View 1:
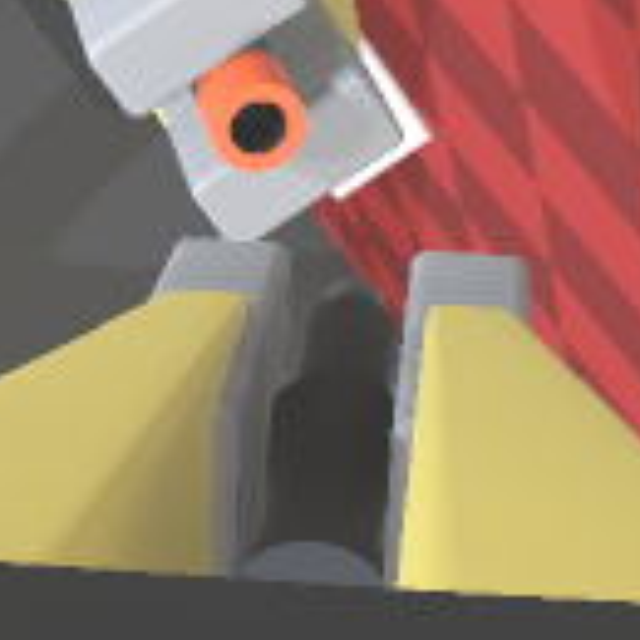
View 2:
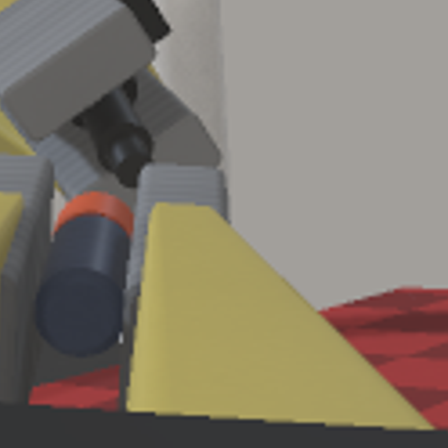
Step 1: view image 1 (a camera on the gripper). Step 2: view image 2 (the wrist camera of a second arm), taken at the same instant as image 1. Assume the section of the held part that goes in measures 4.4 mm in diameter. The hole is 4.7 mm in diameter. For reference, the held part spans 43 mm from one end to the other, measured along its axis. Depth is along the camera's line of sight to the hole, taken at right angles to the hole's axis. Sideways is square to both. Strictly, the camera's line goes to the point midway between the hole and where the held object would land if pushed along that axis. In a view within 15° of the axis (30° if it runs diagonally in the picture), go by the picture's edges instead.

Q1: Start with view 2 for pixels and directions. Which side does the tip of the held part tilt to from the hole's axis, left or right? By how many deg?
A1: Right, 16°

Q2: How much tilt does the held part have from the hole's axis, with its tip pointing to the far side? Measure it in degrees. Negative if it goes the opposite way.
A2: 9

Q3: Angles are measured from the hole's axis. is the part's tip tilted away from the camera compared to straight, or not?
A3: yes

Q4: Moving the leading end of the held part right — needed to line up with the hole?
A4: No

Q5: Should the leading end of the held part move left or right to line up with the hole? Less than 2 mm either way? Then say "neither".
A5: Left
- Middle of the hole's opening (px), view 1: (259, 127)
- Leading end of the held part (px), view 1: (355, 304)
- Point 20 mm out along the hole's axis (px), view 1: (313, 247)
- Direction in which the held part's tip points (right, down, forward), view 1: [0.06, -0.39, 0.92]
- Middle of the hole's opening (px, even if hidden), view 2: (96, 231)
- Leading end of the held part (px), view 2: (135, 171)
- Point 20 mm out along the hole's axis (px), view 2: (107, 177)
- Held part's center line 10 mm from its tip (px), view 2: (117, 133)
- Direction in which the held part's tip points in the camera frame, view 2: [0.18, 0.45, -0.87]
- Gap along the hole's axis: 25.0 mm
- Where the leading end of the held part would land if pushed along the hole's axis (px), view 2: (126, 238)
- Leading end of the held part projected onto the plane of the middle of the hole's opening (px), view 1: (283, 150)

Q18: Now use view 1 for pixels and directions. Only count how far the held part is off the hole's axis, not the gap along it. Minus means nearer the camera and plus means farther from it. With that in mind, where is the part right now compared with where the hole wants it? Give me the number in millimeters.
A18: +2.7 mm

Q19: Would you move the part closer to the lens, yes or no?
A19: Yes
